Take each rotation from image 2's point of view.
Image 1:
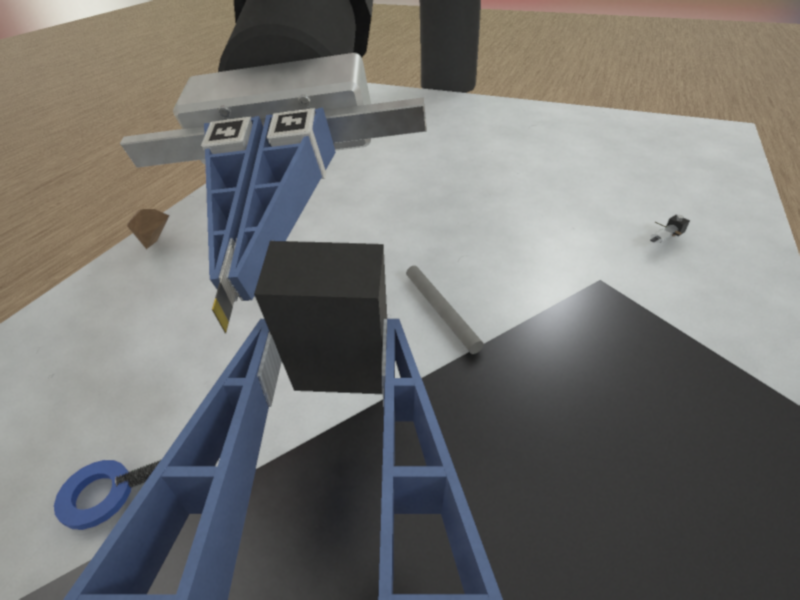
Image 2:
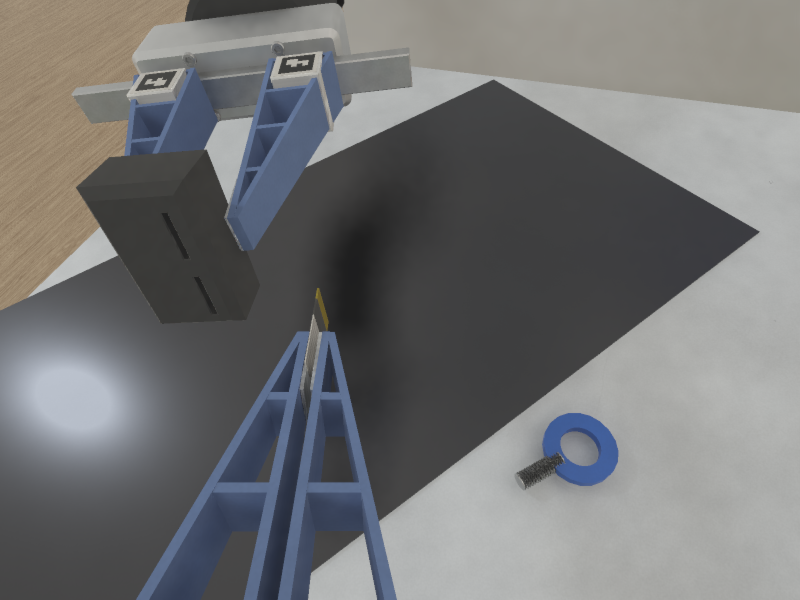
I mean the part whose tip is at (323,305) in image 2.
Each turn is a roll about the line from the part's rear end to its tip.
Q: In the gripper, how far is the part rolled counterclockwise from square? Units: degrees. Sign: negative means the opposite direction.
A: 7
